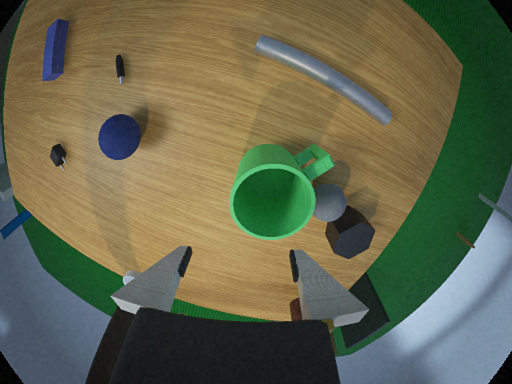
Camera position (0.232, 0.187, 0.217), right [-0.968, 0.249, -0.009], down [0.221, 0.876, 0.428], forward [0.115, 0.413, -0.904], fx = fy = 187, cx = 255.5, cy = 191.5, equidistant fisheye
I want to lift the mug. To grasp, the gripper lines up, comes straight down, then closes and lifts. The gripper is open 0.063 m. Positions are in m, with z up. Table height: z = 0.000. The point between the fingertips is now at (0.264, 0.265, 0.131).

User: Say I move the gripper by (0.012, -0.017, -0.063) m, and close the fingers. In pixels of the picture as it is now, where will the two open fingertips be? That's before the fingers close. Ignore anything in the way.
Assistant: (193, 190) and (262, 191)

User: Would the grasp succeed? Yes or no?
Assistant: Yes

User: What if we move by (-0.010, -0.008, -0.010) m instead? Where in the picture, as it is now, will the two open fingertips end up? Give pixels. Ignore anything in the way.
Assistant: (204, 228) and (300, 230)

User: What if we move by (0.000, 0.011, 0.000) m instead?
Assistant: (199, 260) and (291, 263)
